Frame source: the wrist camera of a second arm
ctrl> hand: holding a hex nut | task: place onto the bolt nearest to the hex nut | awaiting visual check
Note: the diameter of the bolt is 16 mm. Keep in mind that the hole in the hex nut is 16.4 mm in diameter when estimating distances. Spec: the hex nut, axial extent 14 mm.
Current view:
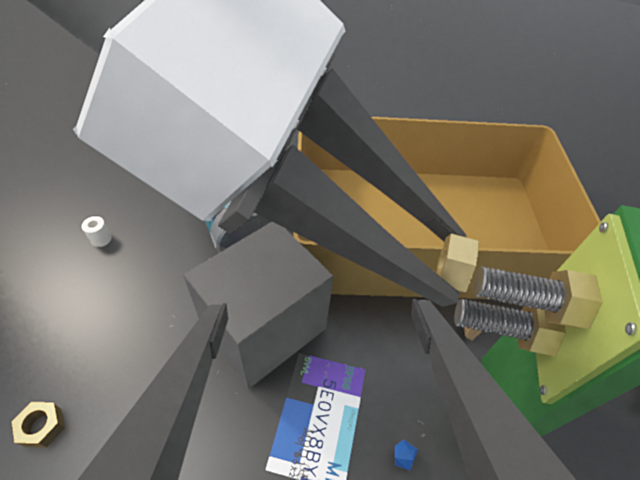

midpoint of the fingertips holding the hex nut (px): [457, 270]
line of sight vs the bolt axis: 74°

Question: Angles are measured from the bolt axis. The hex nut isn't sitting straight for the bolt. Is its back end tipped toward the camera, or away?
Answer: Away

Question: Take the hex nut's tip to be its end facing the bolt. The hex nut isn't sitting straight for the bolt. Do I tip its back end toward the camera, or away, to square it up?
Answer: Toward

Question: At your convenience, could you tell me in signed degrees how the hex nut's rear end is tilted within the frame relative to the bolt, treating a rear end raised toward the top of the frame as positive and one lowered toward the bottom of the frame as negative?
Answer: +4°

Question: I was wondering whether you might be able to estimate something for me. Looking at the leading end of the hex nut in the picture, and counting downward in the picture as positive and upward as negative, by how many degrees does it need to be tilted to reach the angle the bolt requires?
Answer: -4°
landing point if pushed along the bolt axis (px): [480, 269]
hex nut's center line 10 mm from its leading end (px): [449, 262]
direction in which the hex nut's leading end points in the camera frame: [0.96, 0.26, -0.14]
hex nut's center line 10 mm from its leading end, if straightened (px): [449, 263]
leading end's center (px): [469, 267]
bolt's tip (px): [478, 281]
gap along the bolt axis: 6 mm
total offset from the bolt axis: 6 mm
